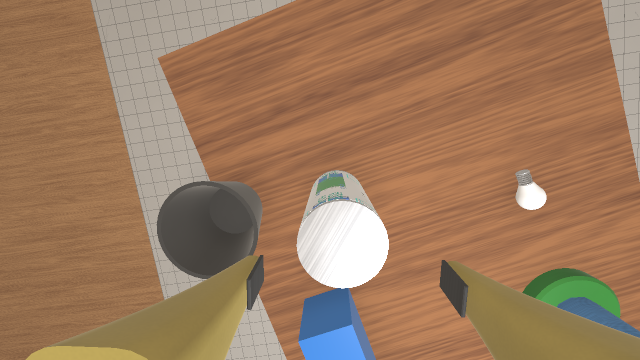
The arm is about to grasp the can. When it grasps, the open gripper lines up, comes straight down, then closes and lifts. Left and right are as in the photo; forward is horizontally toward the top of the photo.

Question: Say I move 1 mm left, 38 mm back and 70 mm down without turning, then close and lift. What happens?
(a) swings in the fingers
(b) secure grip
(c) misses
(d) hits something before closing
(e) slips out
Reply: e

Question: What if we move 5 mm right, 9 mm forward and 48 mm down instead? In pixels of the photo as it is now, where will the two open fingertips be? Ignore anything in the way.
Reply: (290, 214) and (419, 217)

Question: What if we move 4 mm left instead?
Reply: (253, 267) and (429, 272)

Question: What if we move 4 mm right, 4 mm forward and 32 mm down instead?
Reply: (284, 232) and (425, 236)

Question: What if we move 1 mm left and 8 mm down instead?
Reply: (265, 260) and (432, 264)

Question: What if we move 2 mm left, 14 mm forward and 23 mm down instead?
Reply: (269, 219) and (420, 223)

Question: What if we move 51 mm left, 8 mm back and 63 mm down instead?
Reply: (204, 234) and (319, 237)

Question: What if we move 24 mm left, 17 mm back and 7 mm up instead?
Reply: (202, 313) and (382, 319)

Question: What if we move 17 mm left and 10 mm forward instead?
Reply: (221, 245) and (398, 249)
